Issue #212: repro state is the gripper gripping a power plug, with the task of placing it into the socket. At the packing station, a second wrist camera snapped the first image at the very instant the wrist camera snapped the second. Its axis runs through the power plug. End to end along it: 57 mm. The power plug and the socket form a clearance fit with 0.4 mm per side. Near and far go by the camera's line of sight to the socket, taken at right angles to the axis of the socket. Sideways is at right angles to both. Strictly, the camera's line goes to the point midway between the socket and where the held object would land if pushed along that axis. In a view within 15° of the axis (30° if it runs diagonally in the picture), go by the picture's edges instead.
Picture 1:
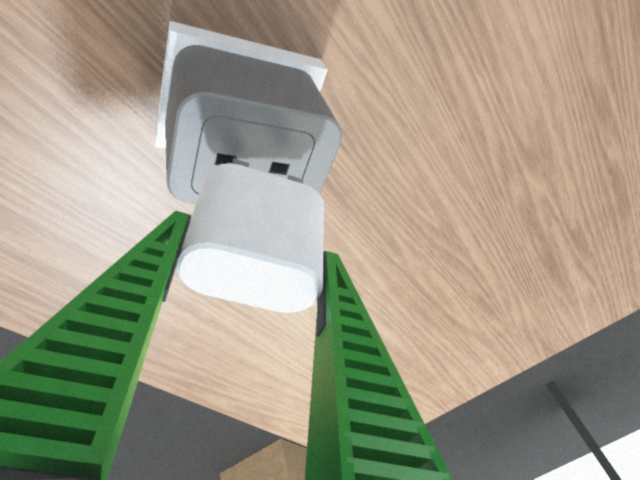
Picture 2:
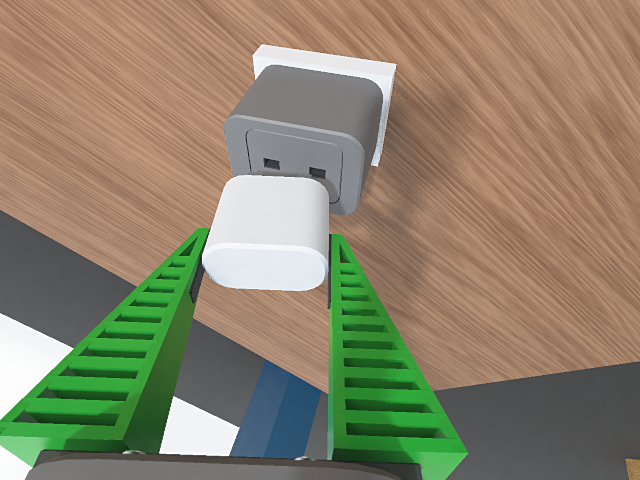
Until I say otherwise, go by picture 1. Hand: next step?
Swing the power plug's back end 15° to the right, pivoting on its tip. Shift the power plug 4.8 mm to the left and 1.5 mm toward the viewer. Then slide it straight in.

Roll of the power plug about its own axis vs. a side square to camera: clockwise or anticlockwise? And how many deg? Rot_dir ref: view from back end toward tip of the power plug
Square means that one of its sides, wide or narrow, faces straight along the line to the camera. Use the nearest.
Clockwise, 8°

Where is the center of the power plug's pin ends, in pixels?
(268, 172)

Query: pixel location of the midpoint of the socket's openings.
(253, 164)

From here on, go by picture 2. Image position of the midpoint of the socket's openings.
(294, 168)

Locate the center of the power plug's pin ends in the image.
(280, 176)

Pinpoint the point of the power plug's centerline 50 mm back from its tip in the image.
(267, 256)

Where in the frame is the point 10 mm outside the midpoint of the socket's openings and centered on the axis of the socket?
(287, 182)

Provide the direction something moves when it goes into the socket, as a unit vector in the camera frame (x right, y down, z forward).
[0.27, -0.74, 0.62]

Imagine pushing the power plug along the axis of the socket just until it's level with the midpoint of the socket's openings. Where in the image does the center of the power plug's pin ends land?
(284, 168)

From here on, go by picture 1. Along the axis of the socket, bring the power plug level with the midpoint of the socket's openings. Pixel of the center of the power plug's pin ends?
(265, 164)

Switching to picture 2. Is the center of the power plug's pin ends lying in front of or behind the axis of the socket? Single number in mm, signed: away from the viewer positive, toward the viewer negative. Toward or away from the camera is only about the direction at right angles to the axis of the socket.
2.7

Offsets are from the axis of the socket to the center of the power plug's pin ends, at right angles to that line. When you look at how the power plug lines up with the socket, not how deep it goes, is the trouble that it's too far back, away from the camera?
Yes
